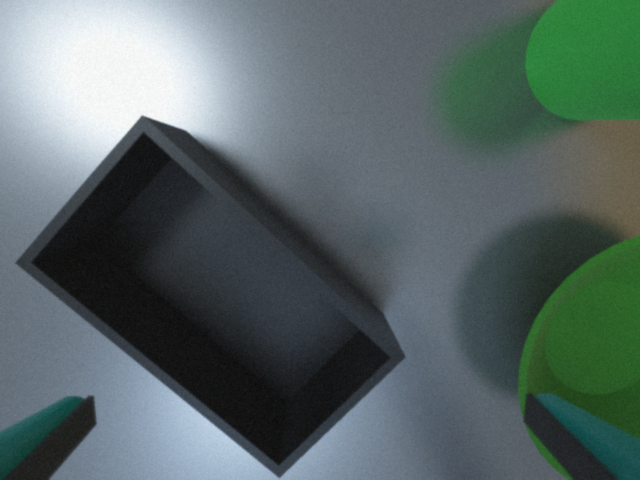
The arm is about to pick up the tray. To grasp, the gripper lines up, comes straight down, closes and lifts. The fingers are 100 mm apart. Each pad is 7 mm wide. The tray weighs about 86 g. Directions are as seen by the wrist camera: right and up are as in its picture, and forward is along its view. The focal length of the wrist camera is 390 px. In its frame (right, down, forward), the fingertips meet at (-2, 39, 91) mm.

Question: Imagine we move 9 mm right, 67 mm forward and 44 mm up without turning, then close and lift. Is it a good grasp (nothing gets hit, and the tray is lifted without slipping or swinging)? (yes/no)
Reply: yes

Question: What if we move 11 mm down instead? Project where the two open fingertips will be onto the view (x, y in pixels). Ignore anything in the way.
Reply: (96, 454) and (523, 451)

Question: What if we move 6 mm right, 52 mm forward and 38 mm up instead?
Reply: (194, 243) and (466, 243)

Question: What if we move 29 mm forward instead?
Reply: (150, 368) and (475, 367)

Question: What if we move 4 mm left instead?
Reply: (77, 409) and (505, 406)

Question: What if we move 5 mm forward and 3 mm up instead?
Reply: (108, 386) and (513, 384)

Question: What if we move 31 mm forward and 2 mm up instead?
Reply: (153, 358) and (472, 356)

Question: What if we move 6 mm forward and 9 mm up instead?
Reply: (108, 360) and (509, 359)
